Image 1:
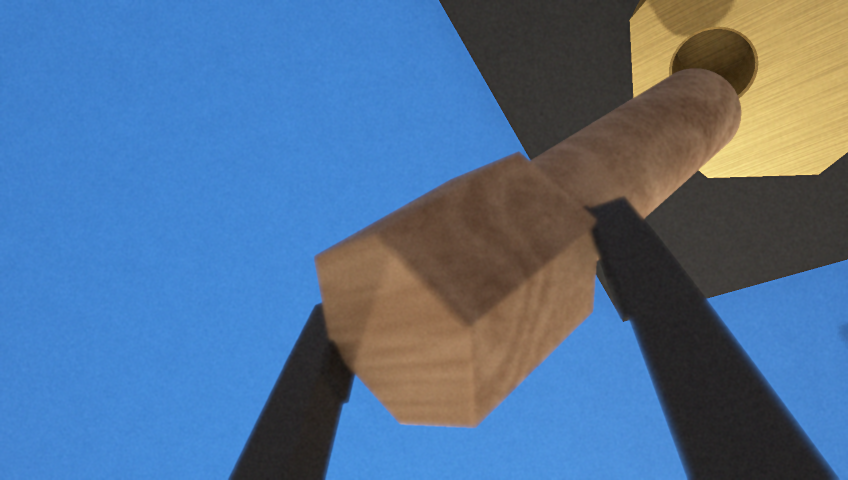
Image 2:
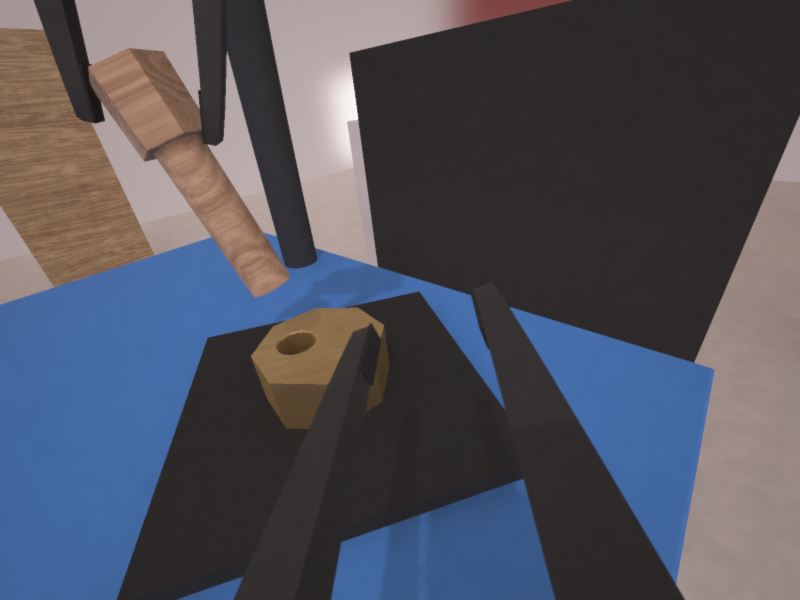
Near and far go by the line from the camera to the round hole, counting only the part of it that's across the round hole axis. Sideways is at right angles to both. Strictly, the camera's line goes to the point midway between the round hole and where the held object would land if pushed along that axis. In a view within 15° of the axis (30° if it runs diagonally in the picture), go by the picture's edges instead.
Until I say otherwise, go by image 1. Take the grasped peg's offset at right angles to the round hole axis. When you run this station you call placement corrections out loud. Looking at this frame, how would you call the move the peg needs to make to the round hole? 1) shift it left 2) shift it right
2
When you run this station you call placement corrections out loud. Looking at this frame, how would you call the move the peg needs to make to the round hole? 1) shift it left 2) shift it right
2
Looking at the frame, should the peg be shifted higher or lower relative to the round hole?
Higher
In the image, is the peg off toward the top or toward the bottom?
Bottom
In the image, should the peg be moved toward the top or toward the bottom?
Top
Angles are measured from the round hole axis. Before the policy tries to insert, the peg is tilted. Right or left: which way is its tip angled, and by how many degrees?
Right, 20 degrees
